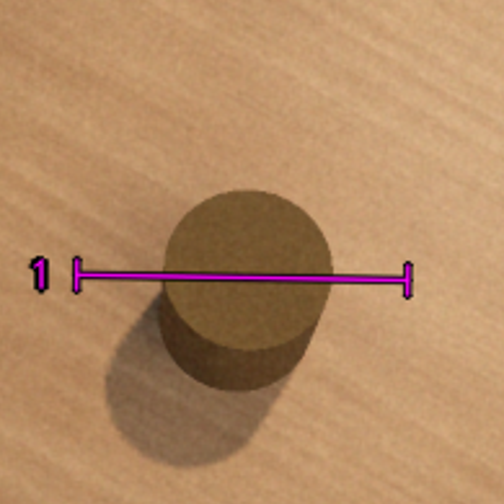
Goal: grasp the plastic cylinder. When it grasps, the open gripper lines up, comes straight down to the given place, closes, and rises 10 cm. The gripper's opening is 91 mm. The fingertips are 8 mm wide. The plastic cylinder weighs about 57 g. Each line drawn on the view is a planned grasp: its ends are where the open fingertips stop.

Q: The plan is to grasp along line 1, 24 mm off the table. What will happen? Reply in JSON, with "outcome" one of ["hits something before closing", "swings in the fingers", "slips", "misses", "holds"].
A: {"outcome": "holds"}
